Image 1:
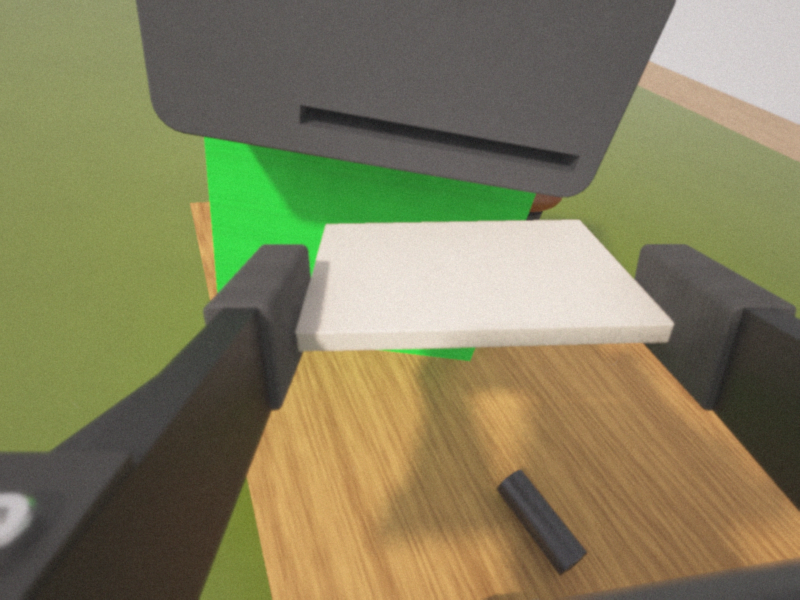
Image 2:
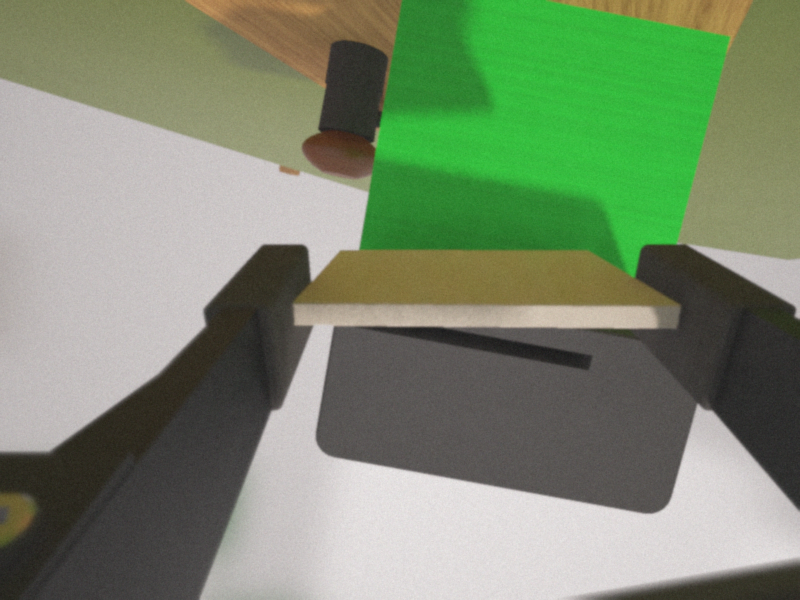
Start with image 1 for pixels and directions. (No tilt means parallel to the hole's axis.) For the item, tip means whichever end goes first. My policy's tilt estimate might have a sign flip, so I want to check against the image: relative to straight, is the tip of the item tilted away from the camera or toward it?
The tip is tilted away from the camera.
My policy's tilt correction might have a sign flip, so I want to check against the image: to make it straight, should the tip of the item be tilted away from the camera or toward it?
The tip should be tilted toward the camera.
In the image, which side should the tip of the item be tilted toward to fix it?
Right
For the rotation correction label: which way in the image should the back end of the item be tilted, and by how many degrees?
Left, 3.3°
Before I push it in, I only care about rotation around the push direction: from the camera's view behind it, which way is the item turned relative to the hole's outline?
Counterclockwise
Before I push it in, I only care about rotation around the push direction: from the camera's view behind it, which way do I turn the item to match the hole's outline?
Clockwise
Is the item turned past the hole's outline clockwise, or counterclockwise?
counterclockwise
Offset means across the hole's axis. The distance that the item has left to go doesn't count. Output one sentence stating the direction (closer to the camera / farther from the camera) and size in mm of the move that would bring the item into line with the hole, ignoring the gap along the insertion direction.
Move it 23.3 mm closer to the camera.
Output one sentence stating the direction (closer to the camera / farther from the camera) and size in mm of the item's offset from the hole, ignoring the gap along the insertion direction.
The item is 23.3 mm farther from the camera.
